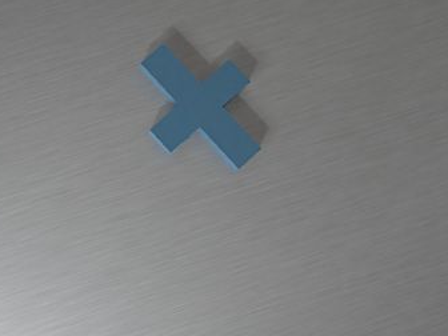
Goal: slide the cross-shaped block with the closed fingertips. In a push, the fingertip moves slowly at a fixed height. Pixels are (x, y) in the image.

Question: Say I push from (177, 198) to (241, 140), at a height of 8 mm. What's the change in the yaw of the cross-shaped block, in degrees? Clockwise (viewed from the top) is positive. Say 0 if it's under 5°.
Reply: -25
